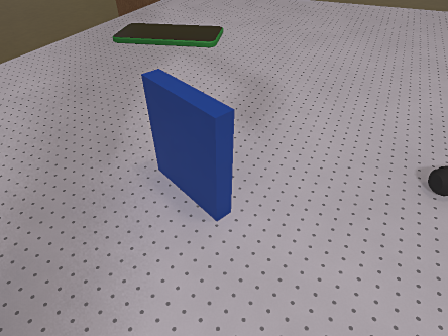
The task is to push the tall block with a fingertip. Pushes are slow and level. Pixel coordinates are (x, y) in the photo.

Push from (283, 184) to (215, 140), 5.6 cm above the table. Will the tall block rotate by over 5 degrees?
No
